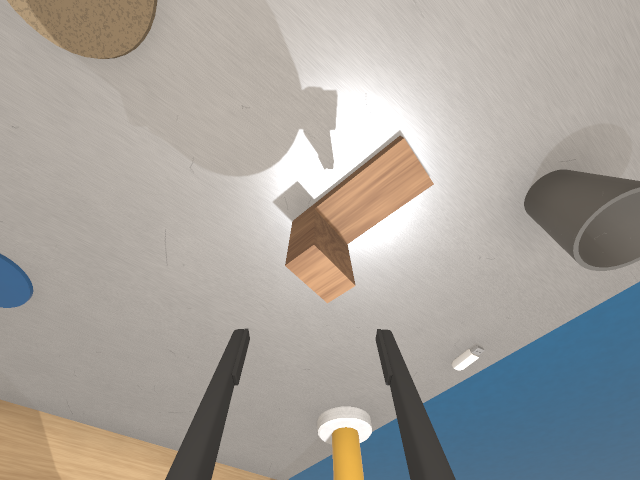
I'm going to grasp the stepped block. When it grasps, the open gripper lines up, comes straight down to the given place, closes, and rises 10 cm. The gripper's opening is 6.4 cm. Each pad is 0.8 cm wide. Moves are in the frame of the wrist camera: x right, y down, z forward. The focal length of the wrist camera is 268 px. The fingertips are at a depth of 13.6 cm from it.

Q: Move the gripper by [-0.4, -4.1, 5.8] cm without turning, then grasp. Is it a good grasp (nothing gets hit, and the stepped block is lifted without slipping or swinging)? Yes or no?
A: No

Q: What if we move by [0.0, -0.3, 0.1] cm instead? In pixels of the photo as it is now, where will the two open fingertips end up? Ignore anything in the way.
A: [250, 326] and [375, 327]

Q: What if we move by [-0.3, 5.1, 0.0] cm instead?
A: [242, 434] and [369, 433]

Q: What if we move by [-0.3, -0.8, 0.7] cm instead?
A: [246, 312] and [367, 313]

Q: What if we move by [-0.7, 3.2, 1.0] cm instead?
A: [241, 387] and [359, 387]

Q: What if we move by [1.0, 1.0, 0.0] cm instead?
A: [269, 352] and [395, 353]

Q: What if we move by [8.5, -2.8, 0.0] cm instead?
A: [419, 278] and [543, 279]

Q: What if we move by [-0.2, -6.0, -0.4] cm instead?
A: [242, 213] and [373, 215]

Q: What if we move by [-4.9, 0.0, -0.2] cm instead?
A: [149, 334] and [279, 335]
